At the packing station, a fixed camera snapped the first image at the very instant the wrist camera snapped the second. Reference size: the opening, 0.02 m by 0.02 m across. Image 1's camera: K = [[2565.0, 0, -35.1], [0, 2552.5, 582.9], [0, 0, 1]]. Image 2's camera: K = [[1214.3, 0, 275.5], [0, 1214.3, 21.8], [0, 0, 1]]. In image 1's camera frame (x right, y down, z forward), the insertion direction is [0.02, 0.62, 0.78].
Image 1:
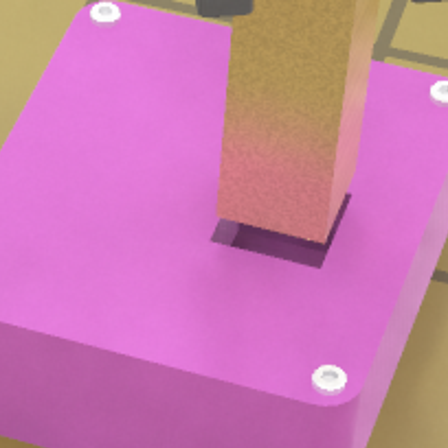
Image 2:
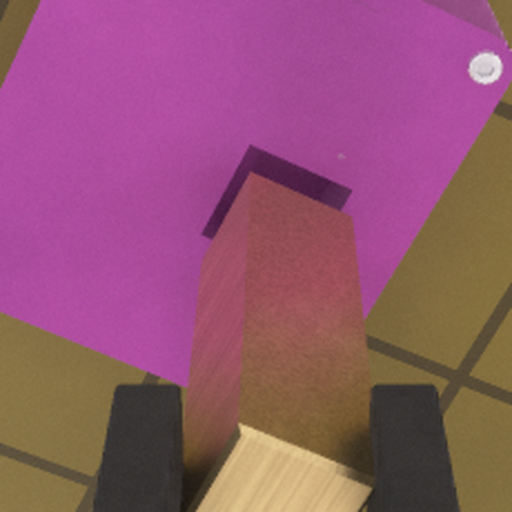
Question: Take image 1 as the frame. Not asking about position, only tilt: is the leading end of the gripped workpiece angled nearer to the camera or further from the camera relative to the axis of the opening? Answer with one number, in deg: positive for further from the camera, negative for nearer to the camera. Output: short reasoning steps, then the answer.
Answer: If it were straight, the gripped workpiece would be seen about 47° from end-on
It's seen about 47° from end-on
Its back end leans 47 - 47 = 0°
Answer: 0
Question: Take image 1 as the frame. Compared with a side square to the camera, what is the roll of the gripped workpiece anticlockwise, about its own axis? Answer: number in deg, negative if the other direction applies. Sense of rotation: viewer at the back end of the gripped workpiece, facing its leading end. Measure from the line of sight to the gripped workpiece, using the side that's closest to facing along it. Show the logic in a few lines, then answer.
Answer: Across its leading end, its midline runs from [237, 185] to [334, 209]
Square to the camera, that would run from [234, 192] to [336, 202]
So it's rolled about 12° clockwise
Answer: -12
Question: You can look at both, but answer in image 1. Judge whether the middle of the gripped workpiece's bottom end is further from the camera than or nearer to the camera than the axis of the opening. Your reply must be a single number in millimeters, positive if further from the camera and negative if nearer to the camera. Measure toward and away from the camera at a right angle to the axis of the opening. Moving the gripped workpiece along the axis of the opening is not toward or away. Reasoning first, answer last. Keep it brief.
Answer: Image 1: leading end at [285, 197], opening at [281, 217]
Image 2: leading end at [276, 236], opening at [276, 212]
Let g be the gap along the axis, d the offset away from image 1's camera, and s the offset to the right in image 1
s ≈ 0.3 mm
In image 1 it looks 3.5 mm out along the axis: 0.73 g + 0.68 d = 3.5
In image 2 it looks 4.0 mm out along the axis: 0.5 g - 0.84 d + 0.21 s = 4.0
Solving: g = 5.9 mm, d = -1.2 mm
Answer: -1.2
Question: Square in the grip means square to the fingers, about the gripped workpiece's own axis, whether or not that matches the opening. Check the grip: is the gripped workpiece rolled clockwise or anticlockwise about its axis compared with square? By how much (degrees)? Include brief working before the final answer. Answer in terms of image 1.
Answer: Across its leading end, its midline runs from [237, 185] to [334, 209]
Square in the fingers, that would run from [235, 200] to [336, 193]
So it's rolled about 26° clockwise
Answer: Clockwise, 26°
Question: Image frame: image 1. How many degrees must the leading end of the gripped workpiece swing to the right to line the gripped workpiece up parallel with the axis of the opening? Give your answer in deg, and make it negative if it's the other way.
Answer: 0
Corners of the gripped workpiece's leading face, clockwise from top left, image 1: [252, 153], [348, 176], [320, 242], [221, 218]
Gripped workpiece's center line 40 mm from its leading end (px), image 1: [306, 13]
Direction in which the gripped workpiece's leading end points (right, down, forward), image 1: [0.01, 0.62, 0.78]
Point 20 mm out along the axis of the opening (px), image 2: [275, 275]
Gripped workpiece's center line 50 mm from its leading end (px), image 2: [275, 432]
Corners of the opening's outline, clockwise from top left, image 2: [250, 144], [353, 190], [301, 278], [200, 234]
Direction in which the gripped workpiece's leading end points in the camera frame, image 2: [0.00, -0.36, 0.93]
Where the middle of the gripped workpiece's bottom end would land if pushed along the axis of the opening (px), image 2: [276, 218]
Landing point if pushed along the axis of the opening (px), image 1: [282, 222]
